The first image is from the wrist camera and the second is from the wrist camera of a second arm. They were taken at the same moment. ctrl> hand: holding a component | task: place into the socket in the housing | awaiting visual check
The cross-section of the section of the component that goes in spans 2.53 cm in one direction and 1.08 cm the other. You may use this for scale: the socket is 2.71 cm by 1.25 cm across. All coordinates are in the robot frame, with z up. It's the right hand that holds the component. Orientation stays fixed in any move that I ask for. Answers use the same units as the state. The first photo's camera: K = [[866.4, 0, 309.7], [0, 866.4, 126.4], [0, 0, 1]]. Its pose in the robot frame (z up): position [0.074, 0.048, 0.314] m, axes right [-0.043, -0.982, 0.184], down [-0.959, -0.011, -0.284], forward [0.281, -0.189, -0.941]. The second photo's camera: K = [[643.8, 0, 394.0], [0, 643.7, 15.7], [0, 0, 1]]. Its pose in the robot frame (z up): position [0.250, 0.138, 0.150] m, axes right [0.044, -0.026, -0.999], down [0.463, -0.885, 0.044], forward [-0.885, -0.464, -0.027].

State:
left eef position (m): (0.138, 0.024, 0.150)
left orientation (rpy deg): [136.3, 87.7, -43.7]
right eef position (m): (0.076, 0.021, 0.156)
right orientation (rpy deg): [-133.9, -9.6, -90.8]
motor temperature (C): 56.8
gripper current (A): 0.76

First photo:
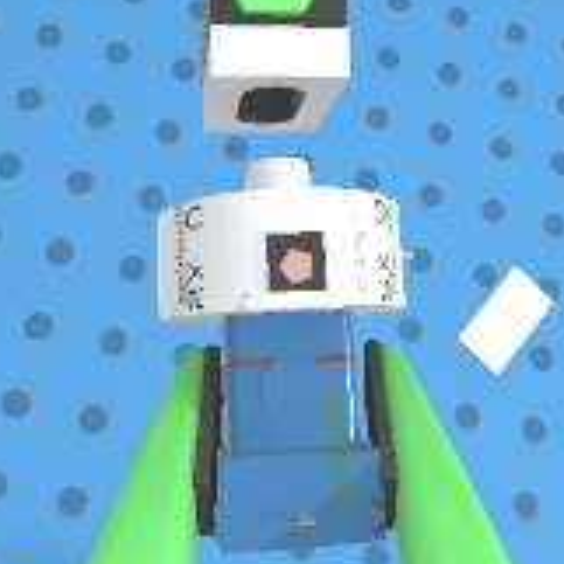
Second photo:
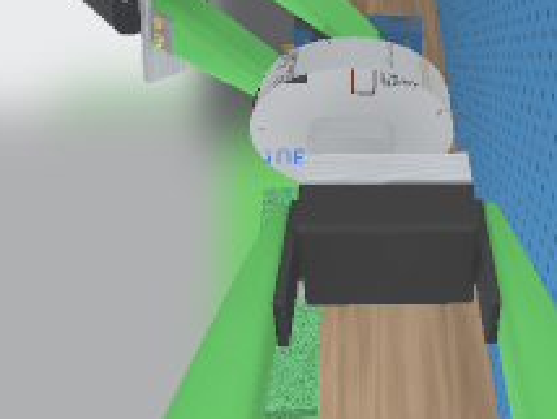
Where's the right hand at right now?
(0.076, 0.021, 0.156)
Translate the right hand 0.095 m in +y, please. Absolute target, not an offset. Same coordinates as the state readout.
(0.076, 0.116, 0.156)
